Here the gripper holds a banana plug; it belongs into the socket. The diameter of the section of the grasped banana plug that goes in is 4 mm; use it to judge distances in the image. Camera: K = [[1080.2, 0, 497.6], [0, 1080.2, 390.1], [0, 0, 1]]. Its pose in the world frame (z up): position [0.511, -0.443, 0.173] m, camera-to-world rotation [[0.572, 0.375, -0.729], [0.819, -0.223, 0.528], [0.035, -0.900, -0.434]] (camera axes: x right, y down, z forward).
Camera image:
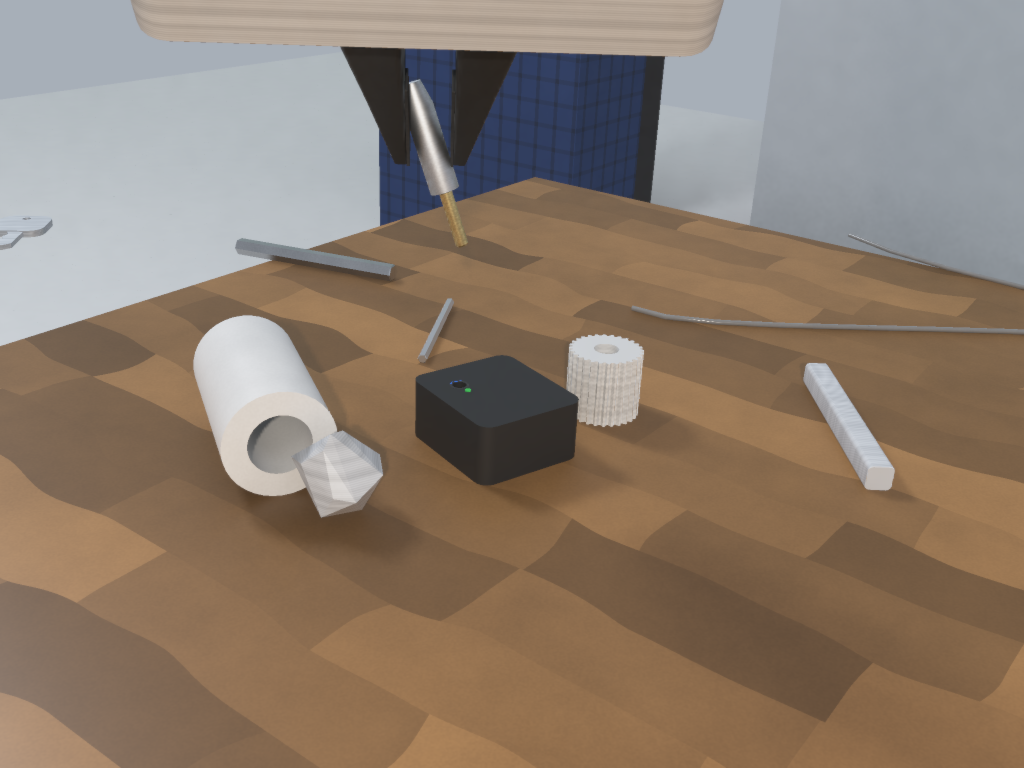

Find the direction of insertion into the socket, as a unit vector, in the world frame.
[0.00, 0.00, -1.00]

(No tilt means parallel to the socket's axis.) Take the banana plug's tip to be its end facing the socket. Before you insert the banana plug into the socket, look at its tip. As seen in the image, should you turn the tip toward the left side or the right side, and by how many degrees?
The left side, 19 degrees

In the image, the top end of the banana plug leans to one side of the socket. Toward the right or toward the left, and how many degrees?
Toward the left, 19°

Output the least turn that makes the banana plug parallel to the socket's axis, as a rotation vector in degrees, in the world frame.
[-13, 14, 0]

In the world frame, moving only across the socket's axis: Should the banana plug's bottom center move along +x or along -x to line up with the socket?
+x

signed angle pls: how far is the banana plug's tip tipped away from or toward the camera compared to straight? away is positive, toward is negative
-4°

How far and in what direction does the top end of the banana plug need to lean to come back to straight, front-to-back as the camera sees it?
4° toward the camera

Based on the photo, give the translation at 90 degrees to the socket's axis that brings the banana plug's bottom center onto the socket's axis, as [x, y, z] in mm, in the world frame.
[1.0, -0.6, 0.0]

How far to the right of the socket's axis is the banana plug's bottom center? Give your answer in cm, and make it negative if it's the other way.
0.00

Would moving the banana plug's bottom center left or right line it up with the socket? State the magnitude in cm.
0.00 cm
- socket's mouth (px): [459, 384]
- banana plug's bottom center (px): [462, 245]
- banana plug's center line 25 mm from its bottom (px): [437, 168]
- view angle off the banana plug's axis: 77°
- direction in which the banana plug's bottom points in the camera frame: [0.29, 0.89, 0.36]
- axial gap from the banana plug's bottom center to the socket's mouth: 4.72 cm
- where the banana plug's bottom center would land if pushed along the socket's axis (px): [459, 383]
